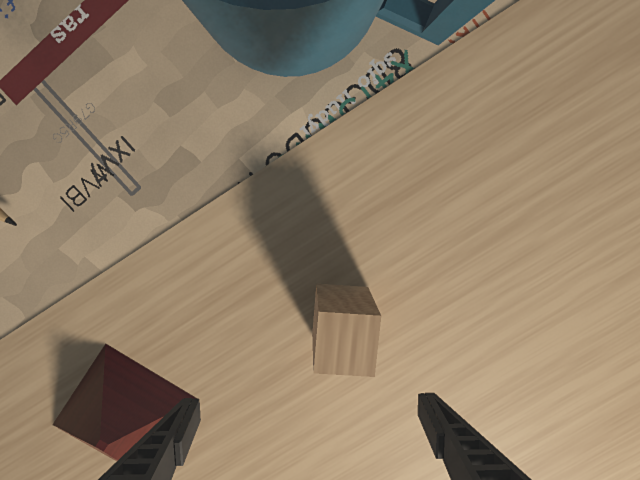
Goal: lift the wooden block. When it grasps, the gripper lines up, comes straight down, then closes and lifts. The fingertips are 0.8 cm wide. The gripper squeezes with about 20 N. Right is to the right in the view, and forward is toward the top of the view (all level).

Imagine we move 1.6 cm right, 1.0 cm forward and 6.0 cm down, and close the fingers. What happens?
It's held firmly, and lifts cleanly.
